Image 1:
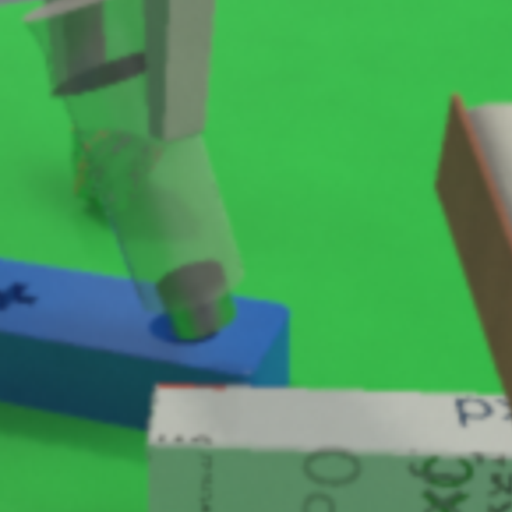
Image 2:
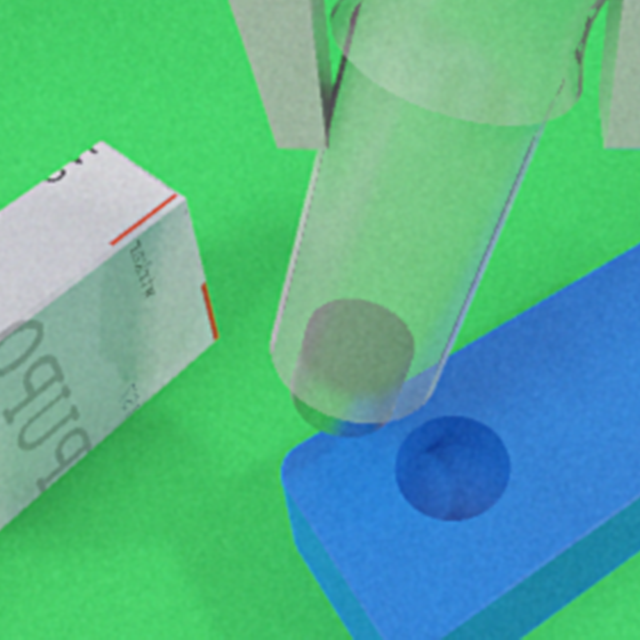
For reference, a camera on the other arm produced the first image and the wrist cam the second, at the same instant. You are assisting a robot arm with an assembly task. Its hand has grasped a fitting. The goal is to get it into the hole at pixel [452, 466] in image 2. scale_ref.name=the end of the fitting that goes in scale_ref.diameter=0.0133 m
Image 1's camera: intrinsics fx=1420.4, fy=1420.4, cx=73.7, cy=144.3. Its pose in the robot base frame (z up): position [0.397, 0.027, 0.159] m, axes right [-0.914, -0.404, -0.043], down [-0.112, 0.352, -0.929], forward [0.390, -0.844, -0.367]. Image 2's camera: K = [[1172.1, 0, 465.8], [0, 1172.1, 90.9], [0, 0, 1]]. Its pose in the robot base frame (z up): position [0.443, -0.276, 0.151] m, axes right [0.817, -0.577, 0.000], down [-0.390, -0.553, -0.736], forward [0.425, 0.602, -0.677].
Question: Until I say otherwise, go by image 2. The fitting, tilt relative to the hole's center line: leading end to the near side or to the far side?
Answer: Near side

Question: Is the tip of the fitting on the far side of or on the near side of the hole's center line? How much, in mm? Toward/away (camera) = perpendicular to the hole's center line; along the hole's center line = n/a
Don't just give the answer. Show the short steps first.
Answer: Image 2: leading end at [341, 397], hole at [452, 466]
Image 1: leading end at [205, 323], hole at [184, 326]
Let g be the gap along the axis, d the offset away from image 2's camera, and s the offset to the right in image 2
s ≈ -13.1 mm
In image 2 it looks 8.4 mm out along the axis: 0.5 g + 0.87 d + 0.07 s = 8.4
In image 1 it looks 0.5 mm out along the axis: 0.87 g - 0.32 d + 0.37 s = 0.5
Solving: g = 8.3 mm, d = 5.9 mm
Answer: Far side, 5.9 mm

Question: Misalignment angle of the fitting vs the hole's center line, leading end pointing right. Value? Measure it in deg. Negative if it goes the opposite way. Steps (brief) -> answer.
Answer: Leading end at [341, 397]
50 mm back along its center line: [452, 63]
If it were straight, that would be at [303, 101]
The difference has a component of 151.9 px right
At about 10.2 px/mm, that's 151.9 / 10.2 = 14.9 mm
Its top leans asin(14.9 / 50) = 17° that way, so its leading end points left
Answer: -17
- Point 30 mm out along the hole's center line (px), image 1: [182, 191]
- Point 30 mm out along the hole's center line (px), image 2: [450, 322]
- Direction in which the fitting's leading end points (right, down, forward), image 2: [-0.28, 0.81, 0.51]
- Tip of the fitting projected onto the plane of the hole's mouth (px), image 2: [346, 433]
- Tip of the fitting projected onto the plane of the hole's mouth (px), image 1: [205, 361]

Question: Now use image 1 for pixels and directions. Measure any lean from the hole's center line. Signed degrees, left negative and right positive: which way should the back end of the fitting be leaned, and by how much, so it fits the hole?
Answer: +18°
